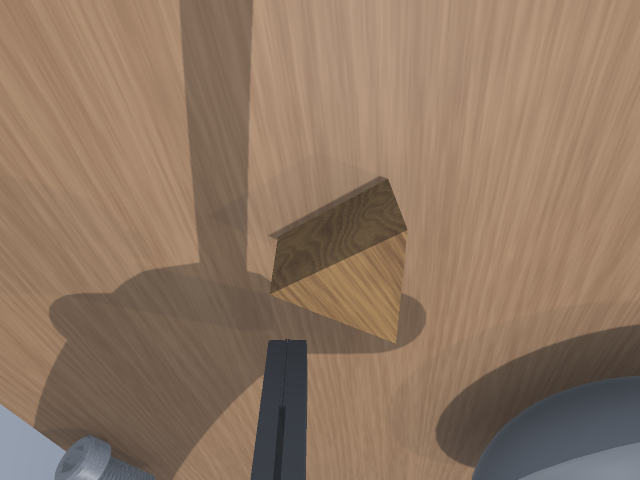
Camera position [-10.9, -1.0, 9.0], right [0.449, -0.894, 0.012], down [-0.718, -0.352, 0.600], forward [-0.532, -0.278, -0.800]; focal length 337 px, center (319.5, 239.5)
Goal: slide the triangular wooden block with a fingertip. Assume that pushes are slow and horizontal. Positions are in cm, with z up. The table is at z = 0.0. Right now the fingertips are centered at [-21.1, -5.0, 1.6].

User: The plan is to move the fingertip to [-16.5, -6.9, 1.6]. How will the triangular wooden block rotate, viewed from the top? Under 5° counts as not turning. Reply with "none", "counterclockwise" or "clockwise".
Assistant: counterclockwise

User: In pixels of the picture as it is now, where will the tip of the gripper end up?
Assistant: [404, 292]

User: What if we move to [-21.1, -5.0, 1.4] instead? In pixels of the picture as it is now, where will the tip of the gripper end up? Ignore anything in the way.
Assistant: [289, 350]
